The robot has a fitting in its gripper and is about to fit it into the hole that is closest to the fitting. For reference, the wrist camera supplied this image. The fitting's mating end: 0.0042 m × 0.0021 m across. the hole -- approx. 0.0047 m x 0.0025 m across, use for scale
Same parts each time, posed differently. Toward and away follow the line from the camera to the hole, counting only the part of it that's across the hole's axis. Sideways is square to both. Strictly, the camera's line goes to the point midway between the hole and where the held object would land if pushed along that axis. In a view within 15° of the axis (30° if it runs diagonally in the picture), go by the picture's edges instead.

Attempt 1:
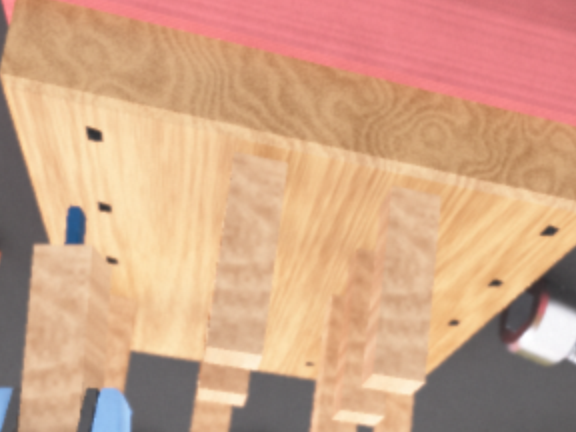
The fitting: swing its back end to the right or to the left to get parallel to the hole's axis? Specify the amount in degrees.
5° left
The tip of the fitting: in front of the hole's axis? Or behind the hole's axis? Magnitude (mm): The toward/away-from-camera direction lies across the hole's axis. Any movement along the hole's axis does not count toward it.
1.8 mm in front
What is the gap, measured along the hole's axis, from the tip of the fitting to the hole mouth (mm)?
14.9

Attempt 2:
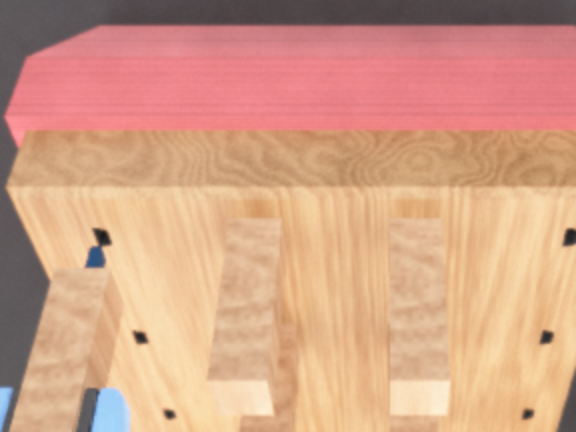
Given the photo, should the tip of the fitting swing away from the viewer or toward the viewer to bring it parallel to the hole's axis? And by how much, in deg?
0°
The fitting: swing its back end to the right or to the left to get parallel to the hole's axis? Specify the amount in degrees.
0°
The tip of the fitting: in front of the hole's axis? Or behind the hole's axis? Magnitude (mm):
0.0 mm
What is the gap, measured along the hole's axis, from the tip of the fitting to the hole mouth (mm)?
3.5

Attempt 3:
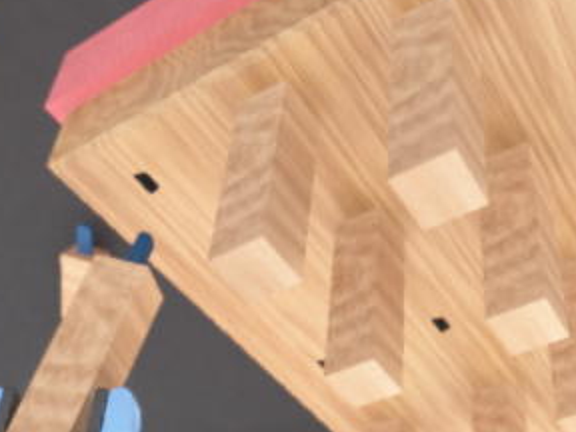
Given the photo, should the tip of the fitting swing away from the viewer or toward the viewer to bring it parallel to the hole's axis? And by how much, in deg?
16° away
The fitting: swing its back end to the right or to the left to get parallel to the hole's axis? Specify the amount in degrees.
9° right
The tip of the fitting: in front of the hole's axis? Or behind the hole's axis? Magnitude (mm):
3.8 mm behind
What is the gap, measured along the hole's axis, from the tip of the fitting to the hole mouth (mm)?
8.9

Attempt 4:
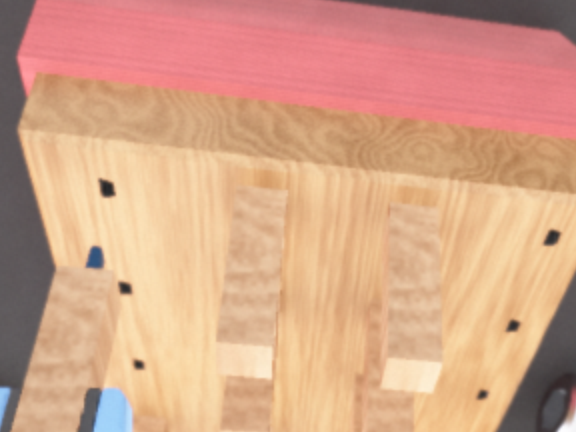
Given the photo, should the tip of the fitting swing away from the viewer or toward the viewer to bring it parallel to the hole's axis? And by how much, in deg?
2° toward
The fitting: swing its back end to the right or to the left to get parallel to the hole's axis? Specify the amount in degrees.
0°
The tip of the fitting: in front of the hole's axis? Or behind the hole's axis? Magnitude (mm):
2.0 mm behind
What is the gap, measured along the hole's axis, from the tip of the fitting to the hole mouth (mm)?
13.3
